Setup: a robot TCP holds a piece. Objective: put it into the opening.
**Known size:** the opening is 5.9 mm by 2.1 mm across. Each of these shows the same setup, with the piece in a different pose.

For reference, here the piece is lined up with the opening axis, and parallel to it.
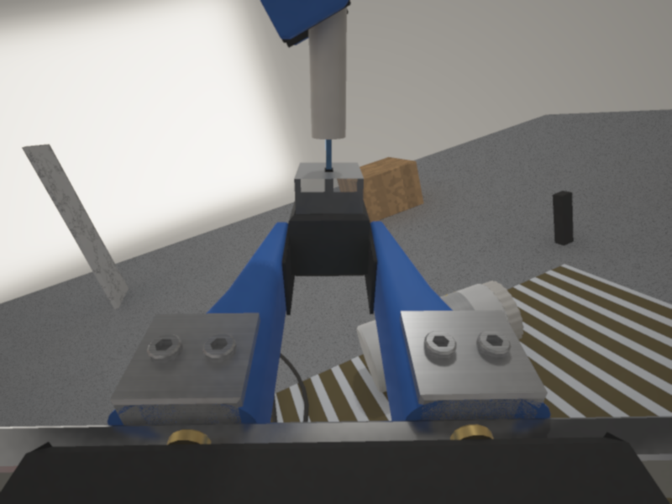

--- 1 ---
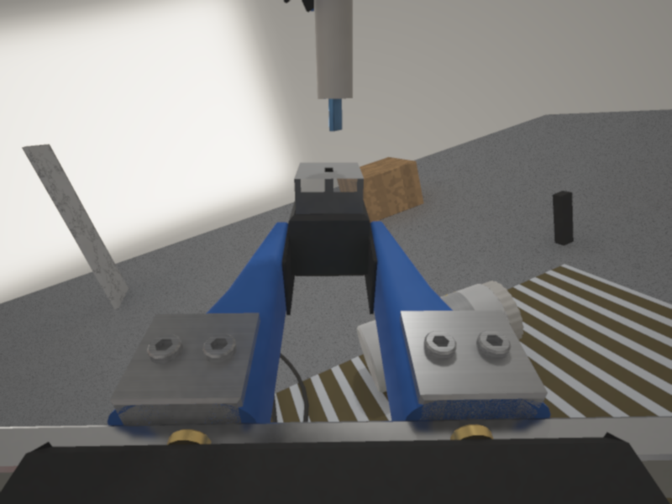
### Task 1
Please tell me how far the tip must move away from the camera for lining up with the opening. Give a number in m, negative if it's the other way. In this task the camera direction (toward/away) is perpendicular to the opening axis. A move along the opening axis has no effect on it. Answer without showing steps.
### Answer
-0.0027
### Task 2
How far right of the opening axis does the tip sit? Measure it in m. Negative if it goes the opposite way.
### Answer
0.0017
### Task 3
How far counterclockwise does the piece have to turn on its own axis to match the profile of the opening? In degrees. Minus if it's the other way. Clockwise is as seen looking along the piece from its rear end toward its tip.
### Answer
24.7

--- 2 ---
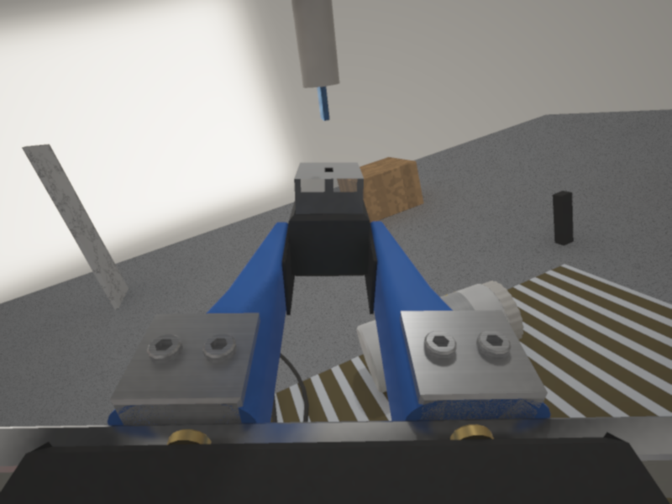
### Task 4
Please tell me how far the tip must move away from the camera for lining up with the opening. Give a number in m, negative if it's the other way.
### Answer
0.0014
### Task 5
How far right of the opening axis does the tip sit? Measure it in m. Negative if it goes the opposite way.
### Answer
-0.0007
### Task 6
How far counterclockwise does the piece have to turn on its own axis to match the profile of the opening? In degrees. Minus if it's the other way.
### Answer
-9.7

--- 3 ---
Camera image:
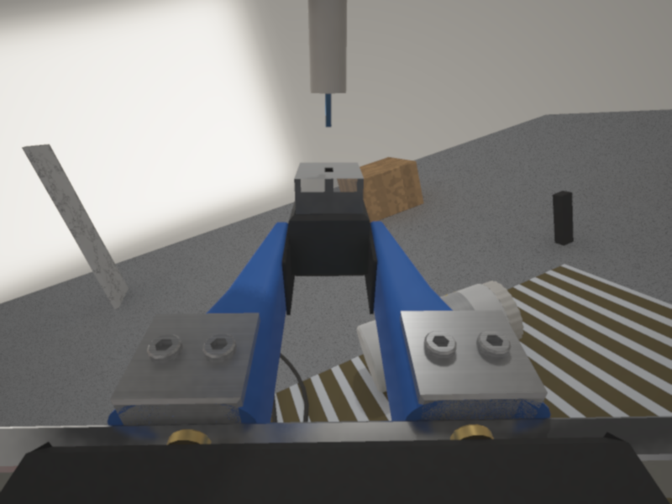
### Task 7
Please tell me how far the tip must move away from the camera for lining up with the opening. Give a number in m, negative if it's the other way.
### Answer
0.0003
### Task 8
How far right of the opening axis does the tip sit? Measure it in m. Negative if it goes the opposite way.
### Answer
0.0000
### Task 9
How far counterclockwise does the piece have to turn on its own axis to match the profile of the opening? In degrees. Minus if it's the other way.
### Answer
0.0

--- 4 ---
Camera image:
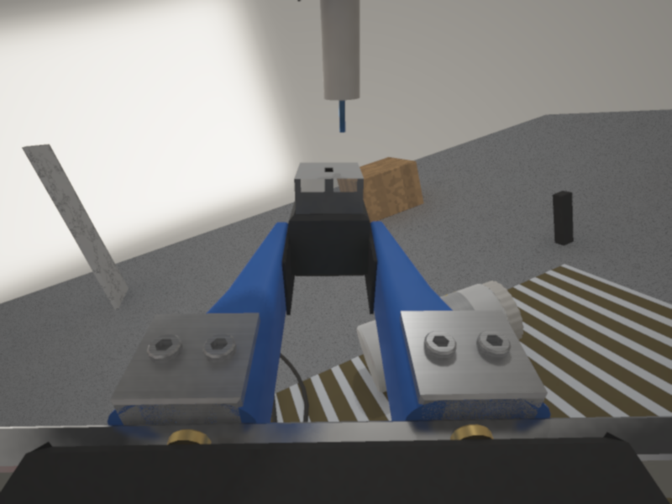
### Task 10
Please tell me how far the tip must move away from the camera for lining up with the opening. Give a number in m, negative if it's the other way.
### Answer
-0.0002
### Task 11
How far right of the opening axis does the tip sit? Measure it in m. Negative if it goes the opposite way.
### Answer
0.0033
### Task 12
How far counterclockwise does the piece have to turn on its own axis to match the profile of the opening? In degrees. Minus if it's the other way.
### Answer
1.6

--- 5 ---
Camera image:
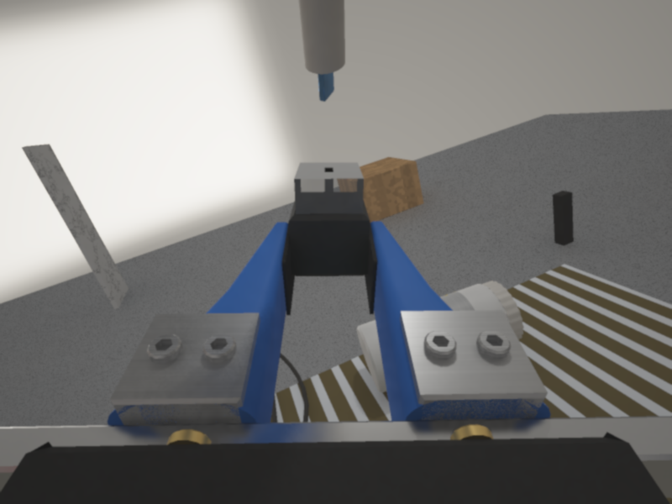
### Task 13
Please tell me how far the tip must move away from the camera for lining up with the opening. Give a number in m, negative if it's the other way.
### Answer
0.0023
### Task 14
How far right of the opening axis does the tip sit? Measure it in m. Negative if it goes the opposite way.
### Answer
-0.0003
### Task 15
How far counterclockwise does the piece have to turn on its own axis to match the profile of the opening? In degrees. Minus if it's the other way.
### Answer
25.3

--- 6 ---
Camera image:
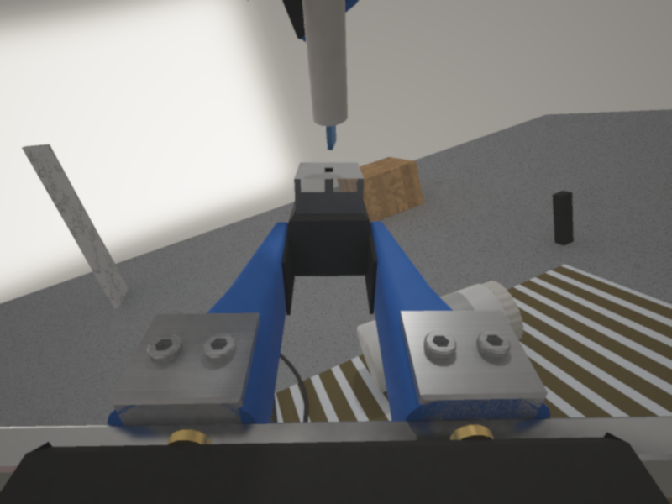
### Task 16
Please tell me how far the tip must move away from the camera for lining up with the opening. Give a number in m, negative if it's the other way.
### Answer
-0.0033
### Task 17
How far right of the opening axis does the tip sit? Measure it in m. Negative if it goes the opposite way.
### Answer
0.0008
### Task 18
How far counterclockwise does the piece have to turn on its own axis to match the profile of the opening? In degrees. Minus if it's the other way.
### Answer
12.8
